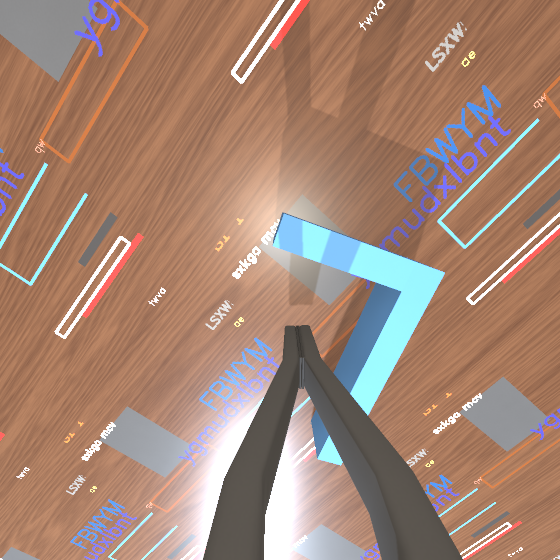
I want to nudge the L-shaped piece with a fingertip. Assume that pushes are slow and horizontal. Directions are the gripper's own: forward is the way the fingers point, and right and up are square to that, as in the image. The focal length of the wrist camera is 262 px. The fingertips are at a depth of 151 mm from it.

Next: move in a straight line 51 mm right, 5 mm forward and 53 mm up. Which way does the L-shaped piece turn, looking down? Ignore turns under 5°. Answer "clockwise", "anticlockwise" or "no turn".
clockwise
